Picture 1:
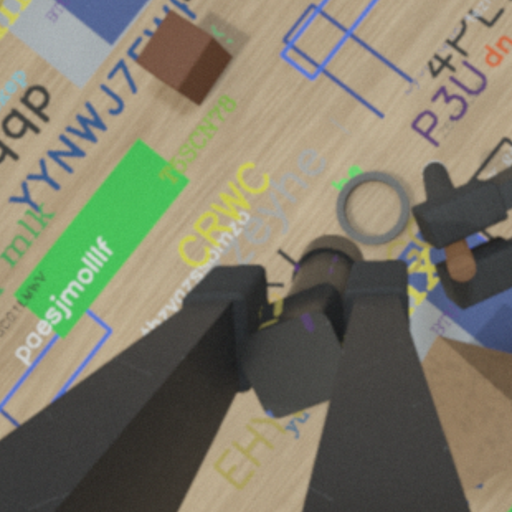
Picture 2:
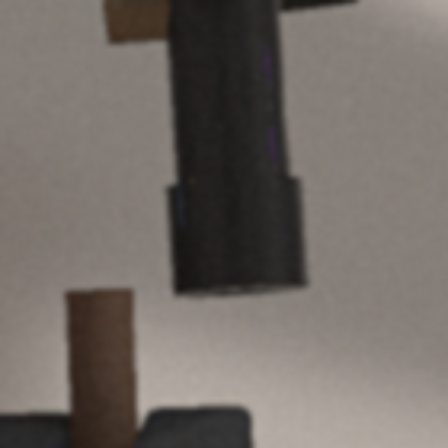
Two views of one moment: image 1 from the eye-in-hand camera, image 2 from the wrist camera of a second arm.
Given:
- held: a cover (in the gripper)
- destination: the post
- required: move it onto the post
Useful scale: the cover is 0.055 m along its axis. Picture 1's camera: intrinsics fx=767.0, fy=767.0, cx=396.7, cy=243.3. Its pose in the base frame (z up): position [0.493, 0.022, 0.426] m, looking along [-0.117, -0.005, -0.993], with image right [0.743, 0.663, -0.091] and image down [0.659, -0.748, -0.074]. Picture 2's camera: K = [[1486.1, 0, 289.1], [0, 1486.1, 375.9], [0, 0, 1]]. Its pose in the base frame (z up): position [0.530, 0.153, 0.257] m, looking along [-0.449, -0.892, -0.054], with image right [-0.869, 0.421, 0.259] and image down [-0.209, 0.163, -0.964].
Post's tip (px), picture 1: (462, 268)
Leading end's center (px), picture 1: (332, 265)
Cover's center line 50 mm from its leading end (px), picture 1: (300, 353)
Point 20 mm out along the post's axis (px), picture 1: (469, 293)
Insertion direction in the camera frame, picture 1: [0.01, -0.22, 0.98]
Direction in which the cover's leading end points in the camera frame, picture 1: [0.02, -0.25, 0.97]
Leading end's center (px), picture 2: (241, 292)
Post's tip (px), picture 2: (99, 290)
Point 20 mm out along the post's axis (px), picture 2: (90, 65)
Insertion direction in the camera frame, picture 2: [0.04, 1.00, 0.02]
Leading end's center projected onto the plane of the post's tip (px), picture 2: (241, 296)
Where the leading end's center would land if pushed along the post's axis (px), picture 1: (332, 265)

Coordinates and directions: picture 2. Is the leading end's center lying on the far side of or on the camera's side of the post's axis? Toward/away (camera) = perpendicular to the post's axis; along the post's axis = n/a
Far side

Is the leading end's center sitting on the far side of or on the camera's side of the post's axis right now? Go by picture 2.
Far side

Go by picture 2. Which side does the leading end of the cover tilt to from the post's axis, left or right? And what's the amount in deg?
Right, 2 degrees

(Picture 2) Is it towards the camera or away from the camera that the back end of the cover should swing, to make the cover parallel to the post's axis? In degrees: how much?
Towards, 2 degrees

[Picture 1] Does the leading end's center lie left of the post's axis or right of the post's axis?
Left
